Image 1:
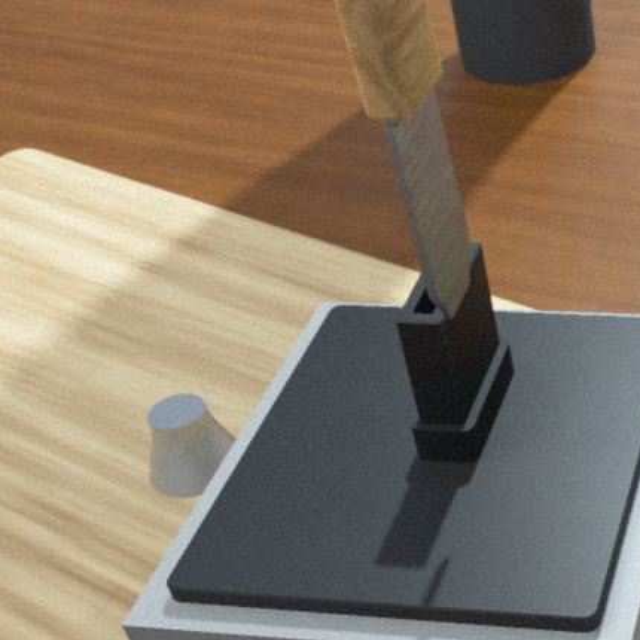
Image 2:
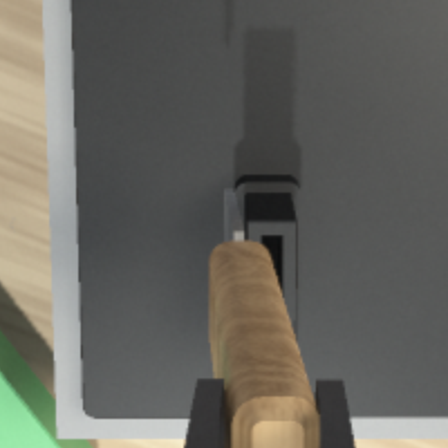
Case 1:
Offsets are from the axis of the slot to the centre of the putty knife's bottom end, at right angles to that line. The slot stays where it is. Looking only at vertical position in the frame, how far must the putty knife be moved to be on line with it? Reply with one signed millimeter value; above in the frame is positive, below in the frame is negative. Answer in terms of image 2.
-12.7 mm

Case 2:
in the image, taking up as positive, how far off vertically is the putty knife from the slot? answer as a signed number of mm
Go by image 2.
+12.7 mm

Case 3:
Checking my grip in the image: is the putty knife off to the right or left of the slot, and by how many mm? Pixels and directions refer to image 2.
Left, 8.6 mm

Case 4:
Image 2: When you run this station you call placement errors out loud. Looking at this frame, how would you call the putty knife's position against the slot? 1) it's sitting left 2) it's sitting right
1

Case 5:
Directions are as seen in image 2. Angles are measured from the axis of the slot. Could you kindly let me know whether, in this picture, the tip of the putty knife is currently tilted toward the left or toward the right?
The tip is tilted toward the left.

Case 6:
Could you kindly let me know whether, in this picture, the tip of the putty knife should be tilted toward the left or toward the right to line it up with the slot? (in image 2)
The tip should be tilted toward the right.

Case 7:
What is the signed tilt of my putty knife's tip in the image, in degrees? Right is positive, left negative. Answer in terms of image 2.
-2.6°
